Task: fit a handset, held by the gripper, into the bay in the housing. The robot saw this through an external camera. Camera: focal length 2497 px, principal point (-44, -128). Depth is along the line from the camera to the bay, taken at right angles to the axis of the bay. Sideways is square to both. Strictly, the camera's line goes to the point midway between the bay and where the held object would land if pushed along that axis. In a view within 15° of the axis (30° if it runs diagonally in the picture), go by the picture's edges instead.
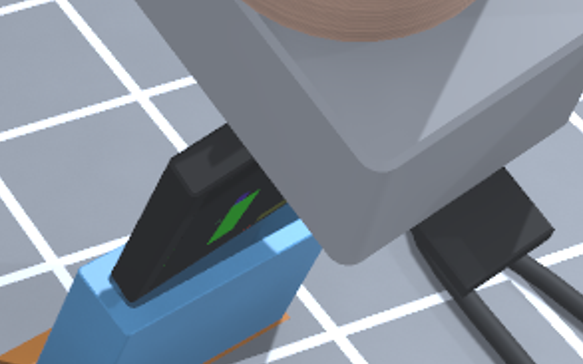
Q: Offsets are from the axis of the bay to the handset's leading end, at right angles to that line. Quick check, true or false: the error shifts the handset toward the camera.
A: True
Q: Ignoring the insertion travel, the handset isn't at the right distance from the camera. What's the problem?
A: It's too close to the camera.
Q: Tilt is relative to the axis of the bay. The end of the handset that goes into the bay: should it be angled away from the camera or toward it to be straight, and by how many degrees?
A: Toward the camera, 22°
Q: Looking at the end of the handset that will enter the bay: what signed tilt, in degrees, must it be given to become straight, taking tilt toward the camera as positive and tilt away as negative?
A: 22°
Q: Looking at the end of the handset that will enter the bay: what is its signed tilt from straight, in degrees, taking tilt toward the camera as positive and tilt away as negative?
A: -22°
